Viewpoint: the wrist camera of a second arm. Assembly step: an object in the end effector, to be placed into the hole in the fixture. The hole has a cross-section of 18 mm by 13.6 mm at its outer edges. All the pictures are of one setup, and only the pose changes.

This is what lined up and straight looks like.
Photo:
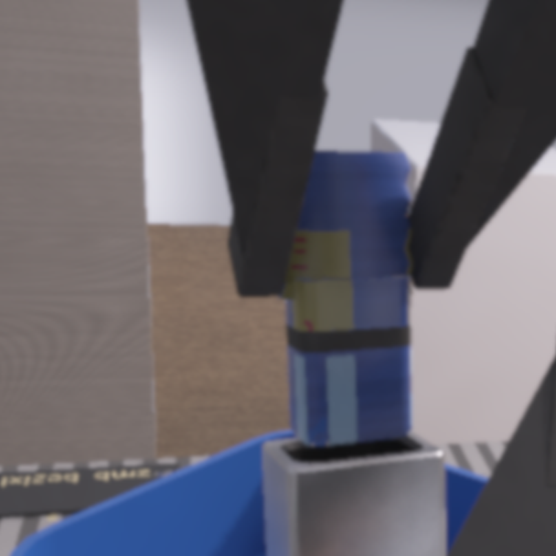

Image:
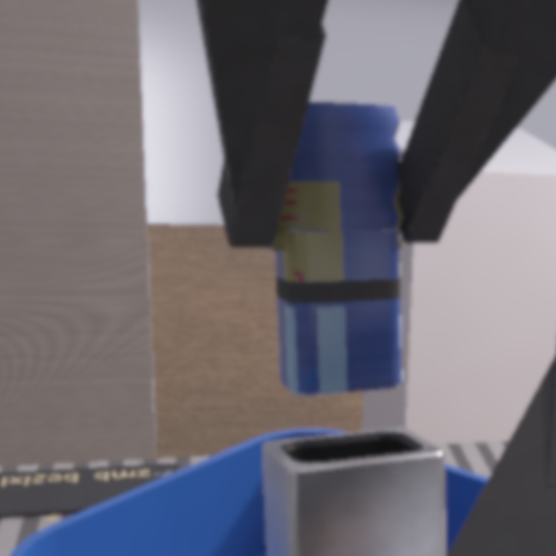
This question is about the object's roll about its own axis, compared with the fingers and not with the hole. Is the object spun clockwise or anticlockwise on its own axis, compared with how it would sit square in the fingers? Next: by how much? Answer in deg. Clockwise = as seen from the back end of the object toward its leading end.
Clockwise, 1 deg
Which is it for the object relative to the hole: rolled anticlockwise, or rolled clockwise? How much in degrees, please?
Anticlockwise, 1 deg
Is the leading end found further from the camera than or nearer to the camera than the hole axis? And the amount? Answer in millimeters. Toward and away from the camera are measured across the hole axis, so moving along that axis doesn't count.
Further, 2.6 mm
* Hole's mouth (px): (352, 446)
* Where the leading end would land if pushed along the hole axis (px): (343, 442)

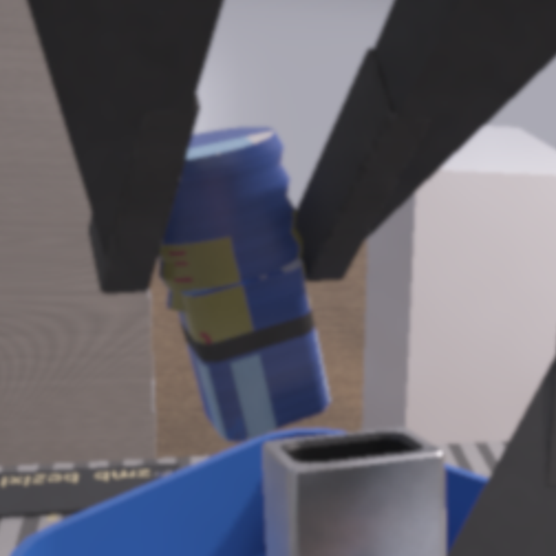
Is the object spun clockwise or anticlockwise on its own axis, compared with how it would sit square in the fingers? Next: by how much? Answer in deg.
Anticlockwise, 2 deg
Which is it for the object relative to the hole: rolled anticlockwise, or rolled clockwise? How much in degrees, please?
Anticlockwise, 5 deg
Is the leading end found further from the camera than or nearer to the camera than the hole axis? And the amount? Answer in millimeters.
Further, 3.7 mm
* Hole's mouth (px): (352, 446)
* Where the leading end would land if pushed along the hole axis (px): (270, 445)

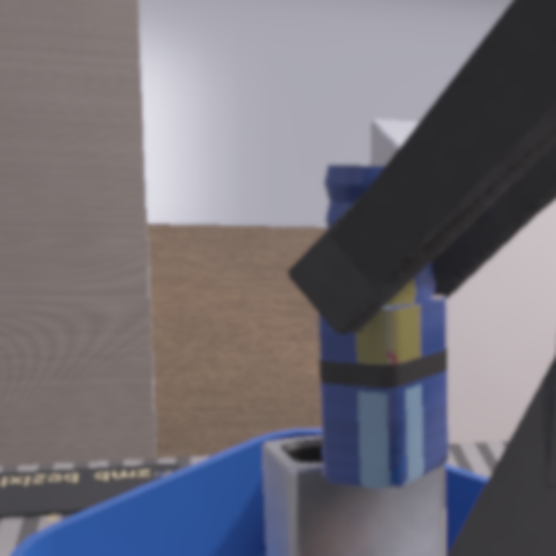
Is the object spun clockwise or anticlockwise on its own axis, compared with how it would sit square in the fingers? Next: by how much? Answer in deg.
Clockwise, 6 deg
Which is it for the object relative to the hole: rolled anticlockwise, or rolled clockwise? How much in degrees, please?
Anticlockwise, 41 deg
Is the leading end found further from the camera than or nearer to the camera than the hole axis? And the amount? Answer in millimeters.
Nearer, 15.6 mm
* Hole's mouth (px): (352, 446)
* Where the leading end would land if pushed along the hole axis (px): (388, 472)

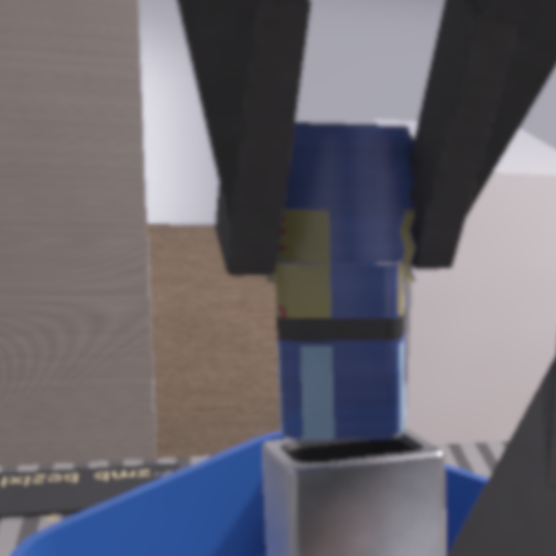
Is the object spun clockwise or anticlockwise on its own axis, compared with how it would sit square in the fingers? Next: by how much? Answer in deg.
Clockwise, 20 deg
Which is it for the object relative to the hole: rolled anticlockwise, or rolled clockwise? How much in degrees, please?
Clockwise, 20 deg
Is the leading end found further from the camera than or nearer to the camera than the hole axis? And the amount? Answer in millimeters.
Nearer, 11.9 mm
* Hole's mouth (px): (352, 446)
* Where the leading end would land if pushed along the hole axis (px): (346, 467)

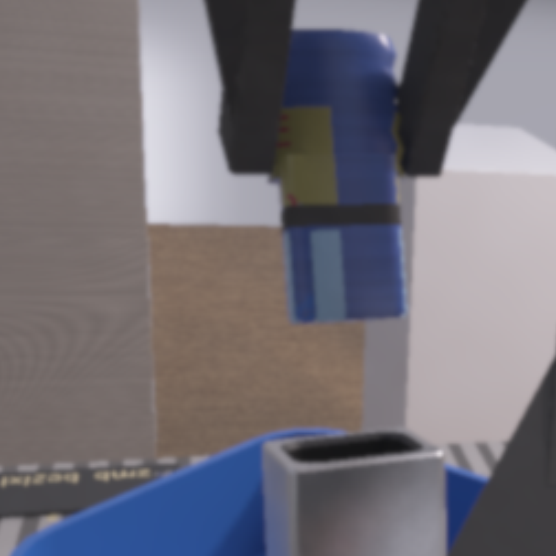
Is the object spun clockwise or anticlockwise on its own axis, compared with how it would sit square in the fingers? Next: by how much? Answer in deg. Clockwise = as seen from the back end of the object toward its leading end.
Clockwise, 9 deg
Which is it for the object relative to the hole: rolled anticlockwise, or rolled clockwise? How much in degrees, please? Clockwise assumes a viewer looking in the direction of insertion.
Clockwise, 9 deg
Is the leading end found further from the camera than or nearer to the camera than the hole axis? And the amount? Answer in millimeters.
Further, 0.1 mm
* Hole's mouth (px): (352, 446)
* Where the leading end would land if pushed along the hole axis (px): (351, 446)

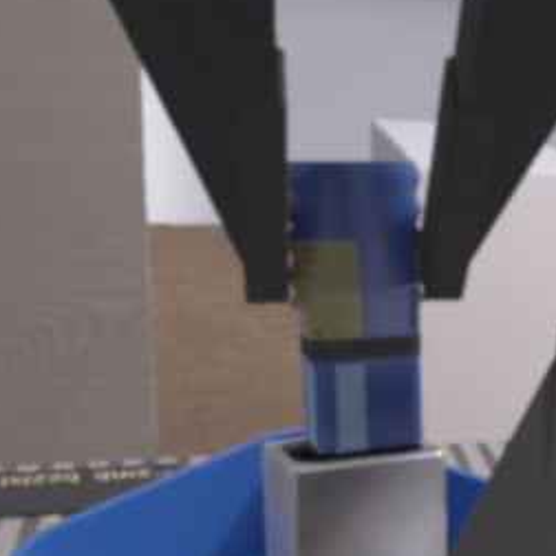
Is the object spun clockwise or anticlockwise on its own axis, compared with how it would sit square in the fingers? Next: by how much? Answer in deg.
Anticlockwise, 7 deg
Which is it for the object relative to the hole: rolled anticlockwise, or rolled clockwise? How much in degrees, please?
Clockwise, 5 deg
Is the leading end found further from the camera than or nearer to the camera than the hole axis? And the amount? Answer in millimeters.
Further, 0.8 mm
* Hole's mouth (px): (352, 446)
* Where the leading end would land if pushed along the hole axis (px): (364, 444)

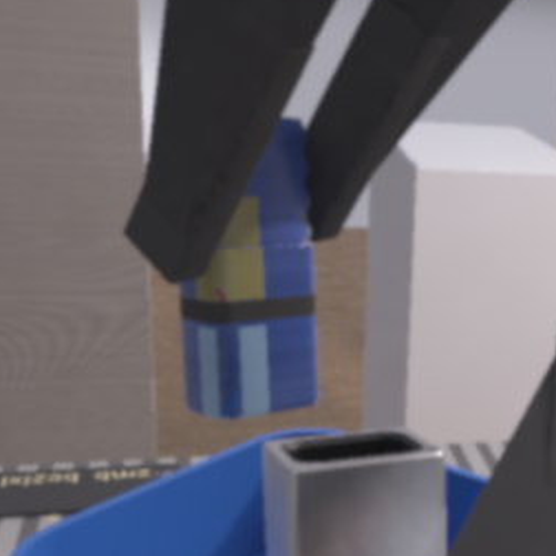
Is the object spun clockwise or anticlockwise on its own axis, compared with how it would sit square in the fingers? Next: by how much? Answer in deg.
Clockwise, 13 deg
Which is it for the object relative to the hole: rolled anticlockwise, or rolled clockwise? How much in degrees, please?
Anticlockwise, 18 deg
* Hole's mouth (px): (352, 446)
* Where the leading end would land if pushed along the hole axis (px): (255, 451)
